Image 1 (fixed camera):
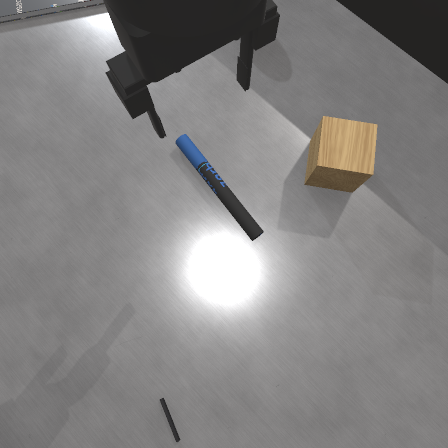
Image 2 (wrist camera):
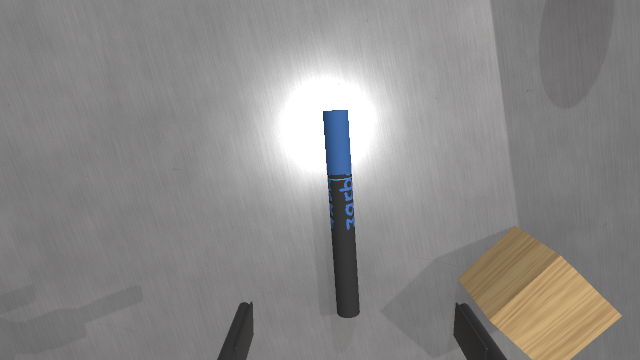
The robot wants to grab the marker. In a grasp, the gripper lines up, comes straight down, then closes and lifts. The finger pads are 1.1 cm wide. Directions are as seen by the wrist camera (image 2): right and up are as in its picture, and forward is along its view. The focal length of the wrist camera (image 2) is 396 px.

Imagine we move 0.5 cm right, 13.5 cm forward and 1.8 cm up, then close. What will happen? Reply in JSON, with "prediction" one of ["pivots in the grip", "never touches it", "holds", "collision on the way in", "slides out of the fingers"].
{"prediction": "slides out of the fingers"}
